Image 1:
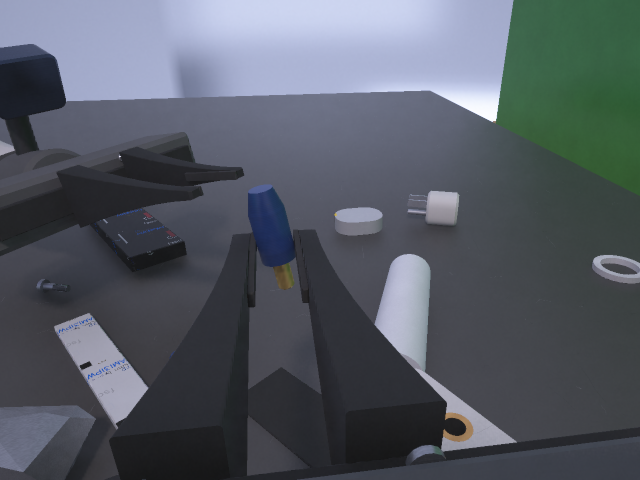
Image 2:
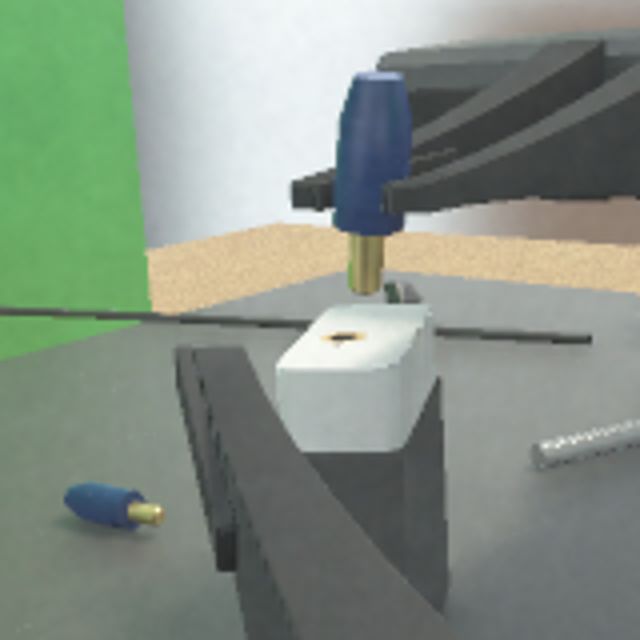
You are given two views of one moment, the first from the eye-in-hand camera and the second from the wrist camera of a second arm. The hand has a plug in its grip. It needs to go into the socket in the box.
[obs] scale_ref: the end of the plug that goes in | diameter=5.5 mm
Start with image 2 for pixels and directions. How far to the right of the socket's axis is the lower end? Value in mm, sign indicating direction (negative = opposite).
4.2

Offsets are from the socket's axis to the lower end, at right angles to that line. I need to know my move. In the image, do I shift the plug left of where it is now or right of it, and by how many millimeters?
Left of it, 4.2 mm

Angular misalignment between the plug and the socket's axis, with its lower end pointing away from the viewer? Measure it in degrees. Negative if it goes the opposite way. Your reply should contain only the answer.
8

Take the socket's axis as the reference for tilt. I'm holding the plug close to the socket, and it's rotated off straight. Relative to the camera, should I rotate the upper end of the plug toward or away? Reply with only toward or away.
away

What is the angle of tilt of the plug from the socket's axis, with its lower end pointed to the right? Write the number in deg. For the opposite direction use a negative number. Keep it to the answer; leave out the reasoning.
-6

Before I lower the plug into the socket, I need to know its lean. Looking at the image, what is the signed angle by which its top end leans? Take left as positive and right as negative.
-6°

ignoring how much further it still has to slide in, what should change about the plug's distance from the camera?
make it farther

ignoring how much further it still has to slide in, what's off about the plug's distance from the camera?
it's too close
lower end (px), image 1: (287, 286)
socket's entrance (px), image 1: (454, 426)
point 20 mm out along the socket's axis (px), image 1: (462, 370)
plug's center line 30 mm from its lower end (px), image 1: (264, 203)
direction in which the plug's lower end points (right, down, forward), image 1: [0.19, 0.88, 0.43]
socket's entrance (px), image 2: (343, 337)
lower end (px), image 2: (364, 291)
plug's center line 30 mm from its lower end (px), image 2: (376, 106)
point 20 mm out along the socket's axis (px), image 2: (338, 242)
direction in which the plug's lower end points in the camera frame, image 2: [-0.03, 0.92, 0.40]
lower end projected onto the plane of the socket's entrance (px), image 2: (371, 419)
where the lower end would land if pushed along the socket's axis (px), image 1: (290, 338)
